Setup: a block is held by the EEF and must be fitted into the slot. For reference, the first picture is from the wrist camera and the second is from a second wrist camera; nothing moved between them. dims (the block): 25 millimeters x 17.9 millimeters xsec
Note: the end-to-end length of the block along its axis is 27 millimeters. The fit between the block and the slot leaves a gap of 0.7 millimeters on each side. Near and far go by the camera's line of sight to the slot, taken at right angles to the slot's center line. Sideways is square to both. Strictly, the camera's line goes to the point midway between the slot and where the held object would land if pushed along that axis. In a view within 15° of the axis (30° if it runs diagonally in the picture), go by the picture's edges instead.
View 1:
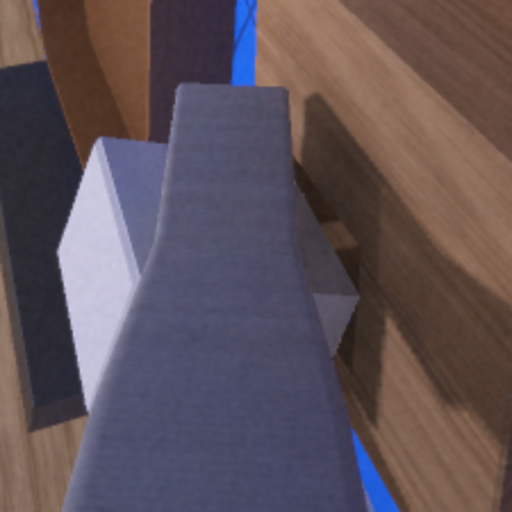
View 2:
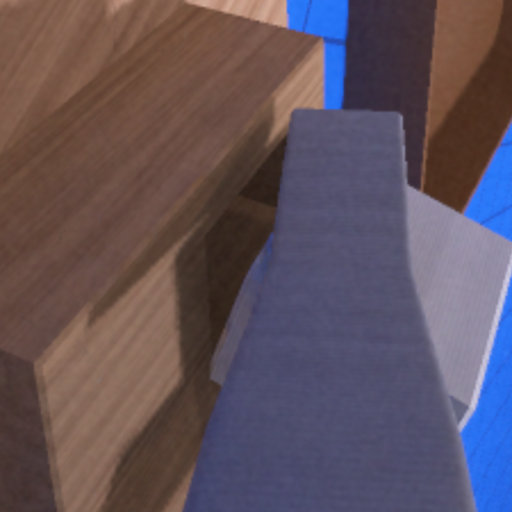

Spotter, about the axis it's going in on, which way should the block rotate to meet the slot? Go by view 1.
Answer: Counterclockwise
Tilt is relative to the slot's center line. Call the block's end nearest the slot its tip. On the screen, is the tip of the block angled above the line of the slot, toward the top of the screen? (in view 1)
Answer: No
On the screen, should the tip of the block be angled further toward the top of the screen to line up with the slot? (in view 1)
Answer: Yes
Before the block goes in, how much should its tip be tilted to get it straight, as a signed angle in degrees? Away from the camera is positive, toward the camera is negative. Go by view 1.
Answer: -11°
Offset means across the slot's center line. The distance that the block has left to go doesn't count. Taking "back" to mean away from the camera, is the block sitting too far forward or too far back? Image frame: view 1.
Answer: too far forward
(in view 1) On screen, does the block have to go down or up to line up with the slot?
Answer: Up
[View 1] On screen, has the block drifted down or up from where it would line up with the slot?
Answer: Down
